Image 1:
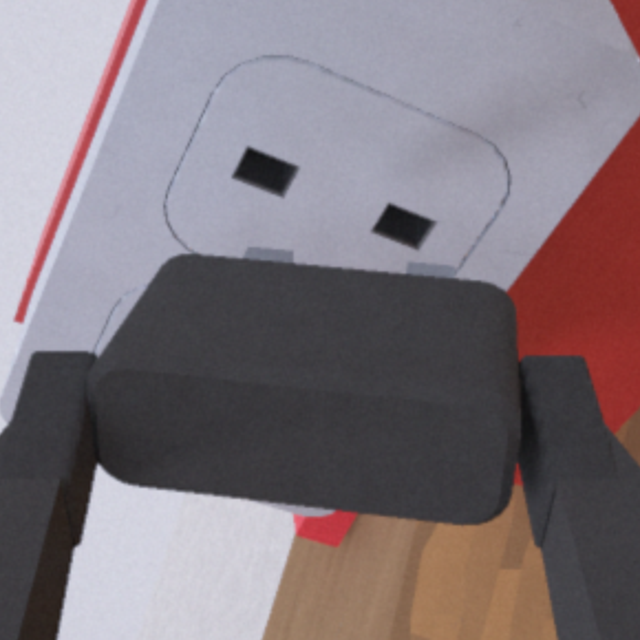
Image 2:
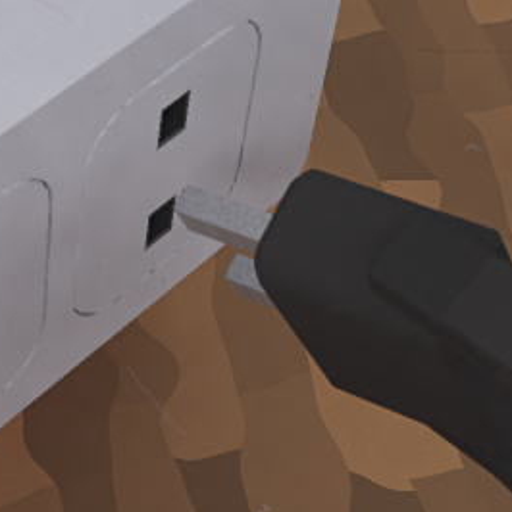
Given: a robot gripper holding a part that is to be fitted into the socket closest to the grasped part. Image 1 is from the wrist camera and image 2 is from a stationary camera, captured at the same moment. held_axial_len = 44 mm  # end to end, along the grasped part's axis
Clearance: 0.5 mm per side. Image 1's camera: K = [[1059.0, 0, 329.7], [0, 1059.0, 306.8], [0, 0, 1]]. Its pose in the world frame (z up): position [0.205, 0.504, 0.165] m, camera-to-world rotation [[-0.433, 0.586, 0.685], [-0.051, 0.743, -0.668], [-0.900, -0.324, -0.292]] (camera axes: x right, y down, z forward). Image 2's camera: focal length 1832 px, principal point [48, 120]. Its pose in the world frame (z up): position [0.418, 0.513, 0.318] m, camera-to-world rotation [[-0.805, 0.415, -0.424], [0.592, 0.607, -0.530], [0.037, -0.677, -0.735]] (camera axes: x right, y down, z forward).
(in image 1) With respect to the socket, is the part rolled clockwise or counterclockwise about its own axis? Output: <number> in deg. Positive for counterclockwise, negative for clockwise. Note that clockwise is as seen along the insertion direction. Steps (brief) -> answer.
Across its tip, its midline runs from [248, 258] to [453, 277]
Matched to the socket, that would run from [258, 220] to [440, 315]
So it's rolled about 24° counterclockwise
So: 24

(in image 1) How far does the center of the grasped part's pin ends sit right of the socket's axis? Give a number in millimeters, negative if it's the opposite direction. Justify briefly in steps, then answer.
Tip at [349, 267], socket at [336, 200]
Gap along the axis ≈ 11.0 mm
Pushed straight in, it lands at [347, 221]
Its miss has a component of 10.5 px right
Scale that way ≈ 6.94 px/mm
Offset = 10.5 / 6.94 = 1.5 mm
So: 1.5

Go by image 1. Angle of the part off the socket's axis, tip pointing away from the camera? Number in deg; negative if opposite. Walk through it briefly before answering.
If it were straight, the part would be seen about 38° from end-on
It's seen about 25° from end-on
Its rear end leans 38 - 25 = 13° toward the camera, so its tip points away from the camera
So: 13

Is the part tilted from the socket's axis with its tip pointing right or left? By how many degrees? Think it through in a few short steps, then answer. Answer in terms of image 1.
Tip at [349, 267]
30 mm back along its center line: [317, 376]
If it were straight, that would be at [357, 427]
The difference has a component of 38.0 px left
At about 8.77 px/mm, that's 38.0 / 8.77 = 4.3 mm
Its rear end leans asin(4.3 / 30) = 8° that way, so its tip points right
So: 8° right

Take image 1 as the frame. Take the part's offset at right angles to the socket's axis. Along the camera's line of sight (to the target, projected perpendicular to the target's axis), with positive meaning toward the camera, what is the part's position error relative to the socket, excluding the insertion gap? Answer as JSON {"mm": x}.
{"mm": -3.8}

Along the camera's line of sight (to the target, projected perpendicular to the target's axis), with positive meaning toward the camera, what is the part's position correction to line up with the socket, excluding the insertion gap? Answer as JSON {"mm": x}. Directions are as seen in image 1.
{"mm": 3.8}

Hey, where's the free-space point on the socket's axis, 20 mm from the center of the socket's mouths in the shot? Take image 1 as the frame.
[339, 288]

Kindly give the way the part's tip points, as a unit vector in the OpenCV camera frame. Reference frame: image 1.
[0.14, -0.44, 0.89]

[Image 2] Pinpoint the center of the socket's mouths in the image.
[166, 172]

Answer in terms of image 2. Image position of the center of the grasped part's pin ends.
[210, 241]

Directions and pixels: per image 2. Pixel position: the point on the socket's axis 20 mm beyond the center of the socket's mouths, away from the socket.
[276, 253]

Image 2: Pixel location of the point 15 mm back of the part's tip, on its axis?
[305, 276]

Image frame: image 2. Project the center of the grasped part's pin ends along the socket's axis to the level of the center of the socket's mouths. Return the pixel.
[152, 197]
